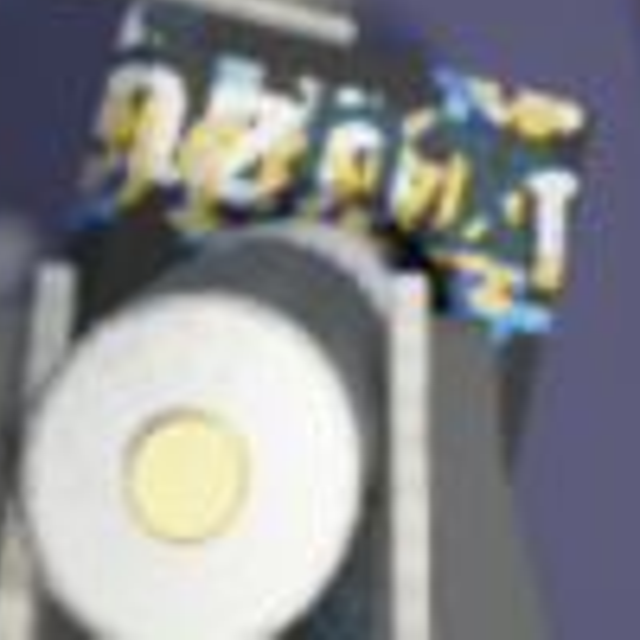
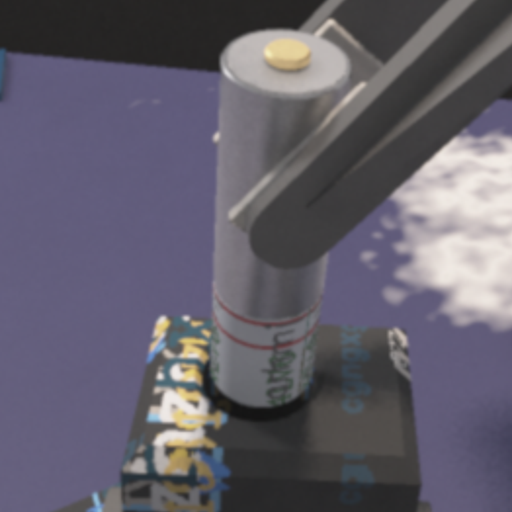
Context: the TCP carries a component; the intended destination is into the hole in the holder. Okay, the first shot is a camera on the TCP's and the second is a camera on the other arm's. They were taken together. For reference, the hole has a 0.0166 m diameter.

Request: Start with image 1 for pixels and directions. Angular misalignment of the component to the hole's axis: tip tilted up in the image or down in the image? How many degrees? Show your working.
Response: Tip at (284, 350)
50 mm back along its center line: (189, 474)
If it were straight, that would be at (298, 474)
The difference has a component of 1.0 px up in the image
At about 26.59 px/mm, that's 1.0 / 26.59 = 0.0 mm
Its back end leans asin(0.0 / 50) = 0° that way
Answer: 0 degrees
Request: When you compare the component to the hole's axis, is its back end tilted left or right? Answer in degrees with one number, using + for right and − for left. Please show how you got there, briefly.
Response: Tip at (284, 350)
50 mm back along its center line: (189, 474)
If it were straight, that would be at (298, 474)
The difference has a component of 109.2 px left
At about 24.34 px/mm, that's 109.2 / 24.34 = 4.5 mm
Its back end leans asin(4.5 / 50) = 5° that way, so its tip points right
Answer: -5
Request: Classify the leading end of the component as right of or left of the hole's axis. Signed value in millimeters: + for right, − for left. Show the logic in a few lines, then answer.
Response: Tip at (284, 350), hole at (320, 348)
Gap along the axis ≈ 3.2 mm
Pushed straight in, it lands at (283, 344)
Its miss has a component of 36.9 px left
Scale that way ≈ 17.08 px/mm
Offset = 36.9 / 17.08 = 2.2 mm
Answer: -2.2
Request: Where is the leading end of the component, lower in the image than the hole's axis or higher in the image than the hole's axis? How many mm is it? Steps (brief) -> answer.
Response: Tip at (284, 350), hole at (320, 348)
Gap along the axis ≈ 3.2 mm
Pushed straight in, it lands at (283, 344)
Its miss has a component of 4.2 px up in the image
Scale that way ≈ 18.46 px/mm
Offset = 4.2 / 18.46 = 0.2 mm
Answer: higher, 0.2 mm
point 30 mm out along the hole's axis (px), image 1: (335, 411)
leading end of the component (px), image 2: (262, 366)
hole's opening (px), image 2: (260, 371)
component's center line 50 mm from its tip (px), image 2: (287, 59)
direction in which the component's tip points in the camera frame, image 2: [-0.11, 0.82, 0.56]
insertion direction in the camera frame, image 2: [-0.09, 0.87, 0.49]
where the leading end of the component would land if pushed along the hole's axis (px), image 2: (261, 382)
